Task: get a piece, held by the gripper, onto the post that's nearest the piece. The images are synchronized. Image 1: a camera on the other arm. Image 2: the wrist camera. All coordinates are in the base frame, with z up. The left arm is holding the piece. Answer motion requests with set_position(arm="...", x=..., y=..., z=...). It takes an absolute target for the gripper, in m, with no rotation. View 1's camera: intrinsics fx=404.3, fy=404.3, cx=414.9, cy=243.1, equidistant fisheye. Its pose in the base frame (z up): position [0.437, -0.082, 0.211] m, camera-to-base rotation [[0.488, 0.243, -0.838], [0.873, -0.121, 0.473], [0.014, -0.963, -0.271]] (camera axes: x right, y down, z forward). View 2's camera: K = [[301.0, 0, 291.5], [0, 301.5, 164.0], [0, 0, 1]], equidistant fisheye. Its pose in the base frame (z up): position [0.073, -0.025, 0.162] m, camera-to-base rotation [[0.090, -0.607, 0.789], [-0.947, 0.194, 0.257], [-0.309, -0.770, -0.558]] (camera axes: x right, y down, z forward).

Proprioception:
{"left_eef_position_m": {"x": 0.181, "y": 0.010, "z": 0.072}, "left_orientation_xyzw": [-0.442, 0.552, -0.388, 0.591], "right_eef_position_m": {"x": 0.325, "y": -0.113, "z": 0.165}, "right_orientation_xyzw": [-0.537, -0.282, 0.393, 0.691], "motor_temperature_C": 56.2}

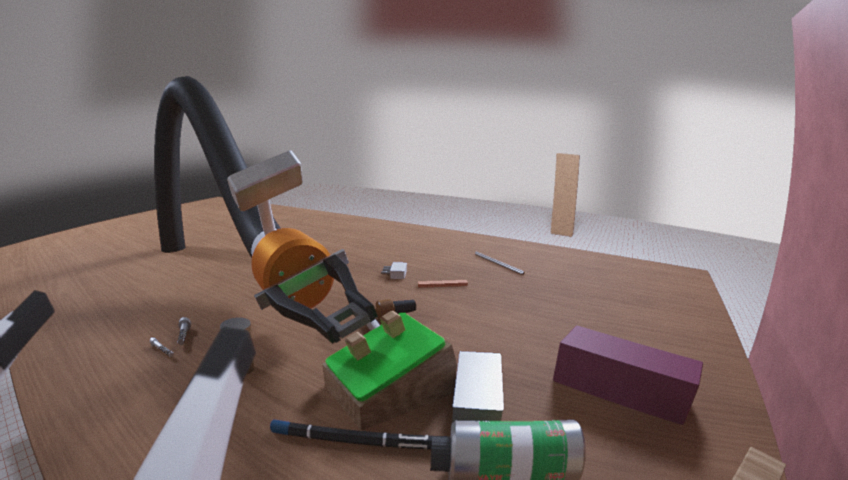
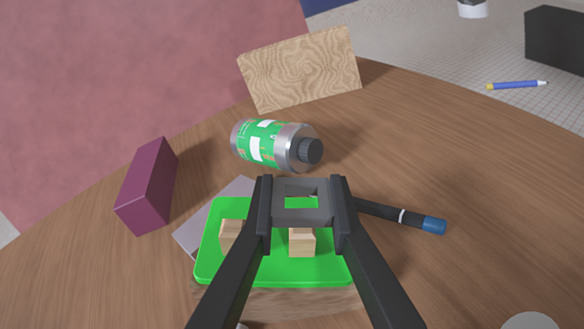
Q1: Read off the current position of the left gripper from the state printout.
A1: {"x": 0.181, "y": 0.010, "z": 0.072}
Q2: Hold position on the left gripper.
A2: set_position(arm="left", x=0.181, y=0.010, z=0.072)
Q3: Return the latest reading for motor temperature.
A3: 56.2 C
